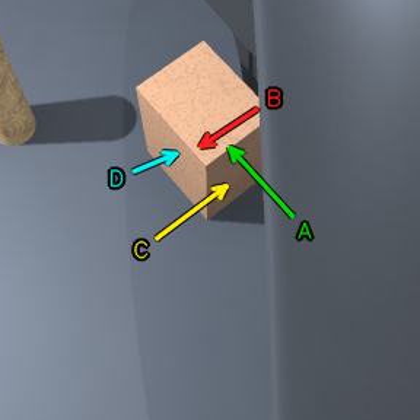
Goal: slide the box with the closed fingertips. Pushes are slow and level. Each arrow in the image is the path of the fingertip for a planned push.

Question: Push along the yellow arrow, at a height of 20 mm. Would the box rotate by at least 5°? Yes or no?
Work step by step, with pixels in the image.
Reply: The push goes from (157, 238) to (226, 186).
In the image, it goes mostly right.
The center of mass is at (205, 134). Projected to the push's height, it's at (205, 151).
The push's line passes below the center of mass.
Pushing right, below the center of mass, turns it counterclockwise.
Answer: Yes
